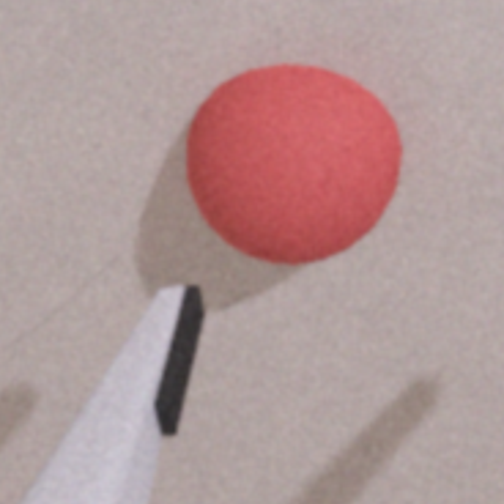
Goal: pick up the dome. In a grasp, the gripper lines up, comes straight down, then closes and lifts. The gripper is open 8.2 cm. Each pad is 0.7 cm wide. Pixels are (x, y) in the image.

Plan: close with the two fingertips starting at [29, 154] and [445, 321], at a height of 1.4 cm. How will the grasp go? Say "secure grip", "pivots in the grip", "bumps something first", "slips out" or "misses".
slips out
